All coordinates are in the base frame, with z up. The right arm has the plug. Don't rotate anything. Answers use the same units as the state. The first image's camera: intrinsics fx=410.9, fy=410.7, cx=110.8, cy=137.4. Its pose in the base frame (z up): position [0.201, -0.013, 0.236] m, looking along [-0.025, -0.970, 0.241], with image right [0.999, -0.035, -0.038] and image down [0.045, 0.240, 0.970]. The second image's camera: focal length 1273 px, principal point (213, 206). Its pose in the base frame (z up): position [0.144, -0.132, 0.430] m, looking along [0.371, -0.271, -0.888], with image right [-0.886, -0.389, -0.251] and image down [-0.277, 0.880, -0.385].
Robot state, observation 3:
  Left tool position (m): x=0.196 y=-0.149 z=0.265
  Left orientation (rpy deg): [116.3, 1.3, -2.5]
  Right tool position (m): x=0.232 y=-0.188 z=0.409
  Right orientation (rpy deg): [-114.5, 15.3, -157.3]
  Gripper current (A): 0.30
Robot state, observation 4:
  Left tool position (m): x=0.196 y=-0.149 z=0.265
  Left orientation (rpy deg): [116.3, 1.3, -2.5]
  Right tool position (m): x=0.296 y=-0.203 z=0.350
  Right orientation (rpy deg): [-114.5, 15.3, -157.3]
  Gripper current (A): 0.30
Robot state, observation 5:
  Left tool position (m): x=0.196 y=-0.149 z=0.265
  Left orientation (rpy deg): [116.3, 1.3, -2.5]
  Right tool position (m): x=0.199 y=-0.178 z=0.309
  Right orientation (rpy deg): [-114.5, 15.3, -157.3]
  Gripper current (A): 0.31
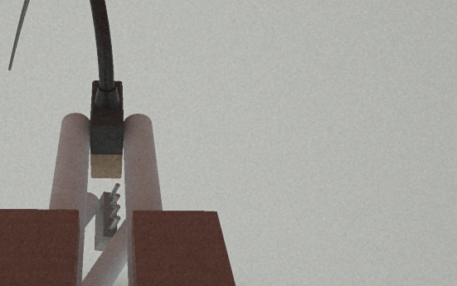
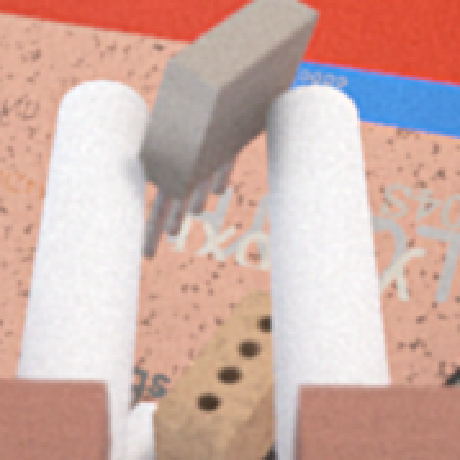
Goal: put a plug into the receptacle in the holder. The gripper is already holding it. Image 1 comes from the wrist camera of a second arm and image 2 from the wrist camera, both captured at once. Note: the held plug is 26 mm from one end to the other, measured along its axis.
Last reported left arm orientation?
[116.3, 1.3, -2.5]
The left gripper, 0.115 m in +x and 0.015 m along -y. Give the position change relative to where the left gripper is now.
x=0.115 y=-0.015 z=0.000
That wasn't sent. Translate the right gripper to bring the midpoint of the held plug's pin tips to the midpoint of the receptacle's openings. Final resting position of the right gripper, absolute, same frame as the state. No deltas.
x=0.194 y=-0.169 z=0.286
